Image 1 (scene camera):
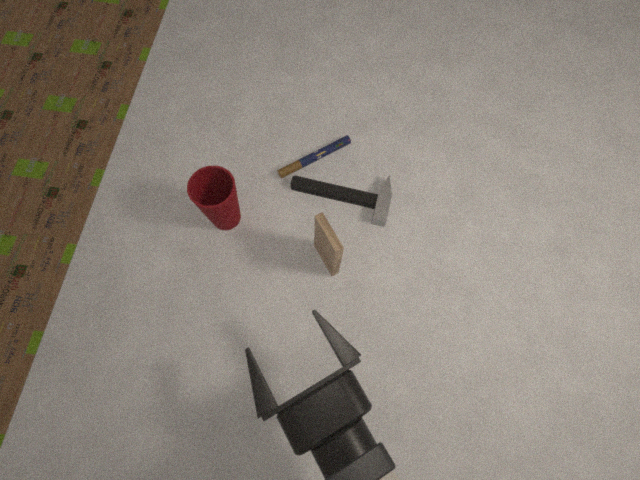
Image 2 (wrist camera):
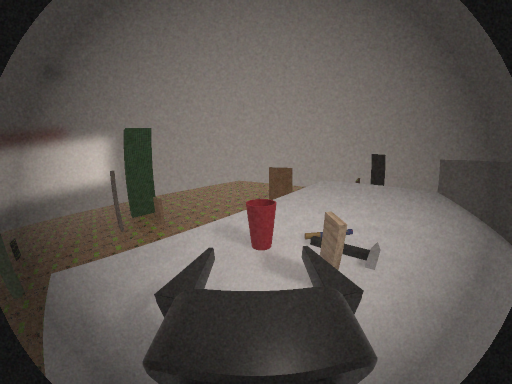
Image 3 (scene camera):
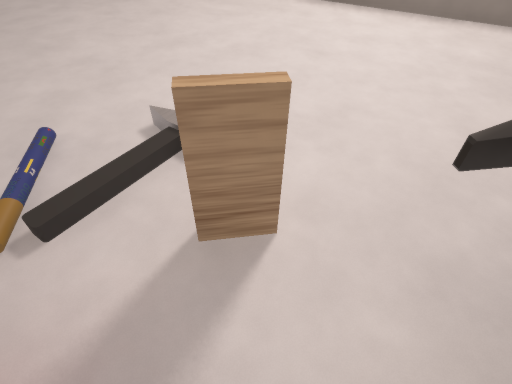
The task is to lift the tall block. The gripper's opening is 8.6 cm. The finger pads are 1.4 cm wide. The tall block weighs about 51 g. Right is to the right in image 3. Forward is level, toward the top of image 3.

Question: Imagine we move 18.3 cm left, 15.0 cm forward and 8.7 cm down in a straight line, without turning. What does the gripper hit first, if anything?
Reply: The tall block
